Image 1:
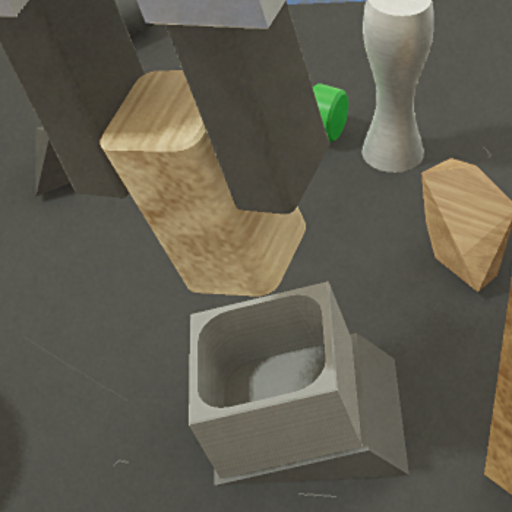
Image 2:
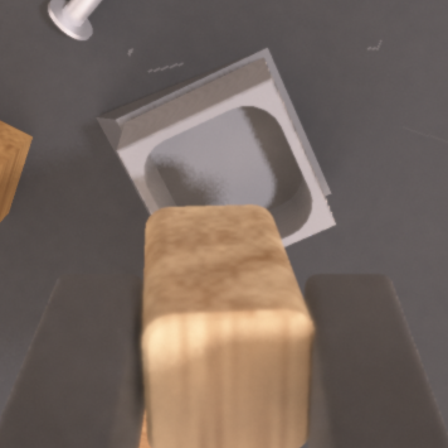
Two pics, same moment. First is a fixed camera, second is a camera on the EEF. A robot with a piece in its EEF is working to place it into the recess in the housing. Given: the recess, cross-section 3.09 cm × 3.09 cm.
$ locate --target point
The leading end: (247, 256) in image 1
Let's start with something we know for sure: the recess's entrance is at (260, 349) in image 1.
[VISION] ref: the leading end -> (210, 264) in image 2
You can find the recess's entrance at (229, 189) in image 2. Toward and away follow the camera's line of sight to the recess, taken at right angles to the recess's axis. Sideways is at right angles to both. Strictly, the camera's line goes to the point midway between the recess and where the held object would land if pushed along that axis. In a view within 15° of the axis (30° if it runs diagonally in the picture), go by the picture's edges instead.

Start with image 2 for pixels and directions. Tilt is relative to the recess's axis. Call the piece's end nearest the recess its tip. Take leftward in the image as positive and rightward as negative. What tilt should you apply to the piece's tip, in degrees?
-3°

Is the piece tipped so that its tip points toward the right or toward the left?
Its tip points toward the left.

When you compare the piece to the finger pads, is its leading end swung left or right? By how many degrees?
5 degrees left

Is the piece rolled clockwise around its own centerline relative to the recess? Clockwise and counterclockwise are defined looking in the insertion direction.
Yes

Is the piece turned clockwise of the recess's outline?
Yes.

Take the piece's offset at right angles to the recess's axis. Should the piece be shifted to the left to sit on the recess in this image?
No

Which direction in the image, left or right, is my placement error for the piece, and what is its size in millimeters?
Left, 4.5 mm

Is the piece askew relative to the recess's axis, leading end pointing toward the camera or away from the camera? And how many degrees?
1 degree away

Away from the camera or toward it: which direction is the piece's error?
Away from the camera.

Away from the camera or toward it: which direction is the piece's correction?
Toward the camera.
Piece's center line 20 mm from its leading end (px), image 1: (212, 192)
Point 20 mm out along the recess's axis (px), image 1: (232, 292)
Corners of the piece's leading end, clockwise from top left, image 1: (224, 219), (308, 222), (272, 296), (186, 291)
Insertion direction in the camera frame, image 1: [0.22, 0.63, 0.74]
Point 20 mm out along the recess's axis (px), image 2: (232, 225)
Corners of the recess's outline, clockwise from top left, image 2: (130, 156), (266, 92), (323, 221), (195, 276)
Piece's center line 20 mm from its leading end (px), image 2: (218, 313)
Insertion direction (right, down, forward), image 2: [-0.04, -0.42, 0.91]
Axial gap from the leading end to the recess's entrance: 26.9 mm
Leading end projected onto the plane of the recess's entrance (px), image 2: (209, 210)
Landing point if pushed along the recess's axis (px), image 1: (284, 336)
